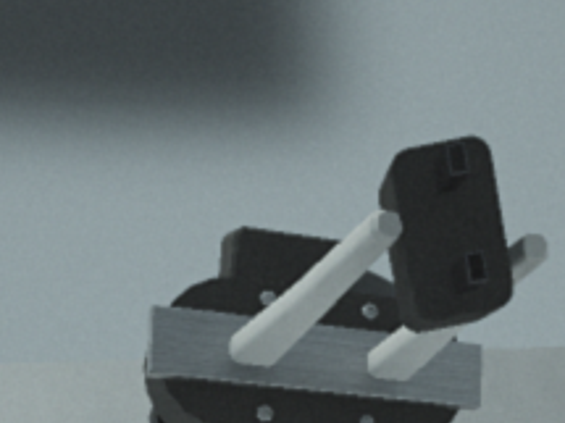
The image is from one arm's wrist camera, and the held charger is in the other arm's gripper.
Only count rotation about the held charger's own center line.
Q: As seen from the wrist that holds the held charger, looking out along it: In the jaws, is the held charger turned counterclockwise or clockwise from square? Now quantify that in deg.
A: 16.4 degrees clockwise
